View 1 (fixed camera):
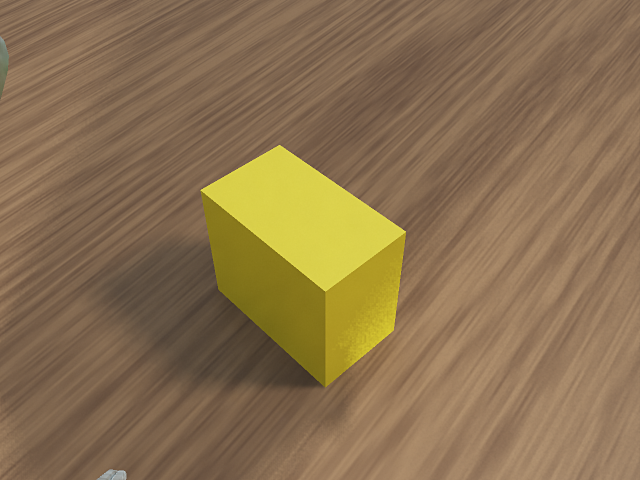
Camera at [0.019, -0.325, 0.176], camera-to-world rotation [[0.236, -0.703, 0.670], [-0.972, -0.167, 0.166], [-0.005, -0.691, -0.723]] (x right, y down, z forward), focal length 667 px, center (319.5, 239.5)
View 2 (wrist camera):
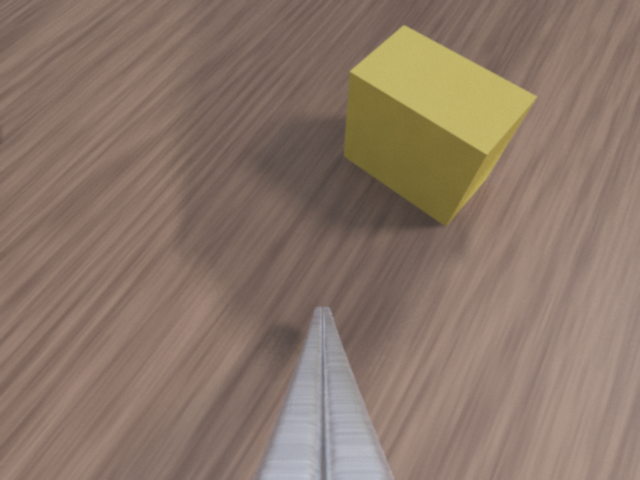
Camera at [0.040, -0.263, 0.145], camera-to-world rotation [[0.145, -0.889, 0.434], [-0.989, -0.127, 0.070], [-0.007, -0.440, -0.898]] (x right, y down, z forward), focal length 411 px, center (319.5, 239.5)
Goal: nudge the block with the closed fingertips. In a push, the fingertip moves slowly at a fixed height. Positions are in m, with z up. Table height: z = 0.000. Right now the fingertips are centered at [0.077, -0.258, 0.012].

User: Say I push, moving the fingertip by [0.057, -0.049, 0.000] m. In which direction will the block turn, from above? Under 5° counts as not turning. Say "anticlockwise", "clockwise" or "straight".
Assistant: anticlockwise

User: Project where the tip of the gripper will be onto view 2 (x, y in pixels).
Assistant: [469, 188]

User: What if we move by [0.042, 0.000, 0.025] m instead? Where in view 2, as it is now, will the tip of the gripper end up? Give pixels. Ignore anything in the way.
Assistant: [341, 166]
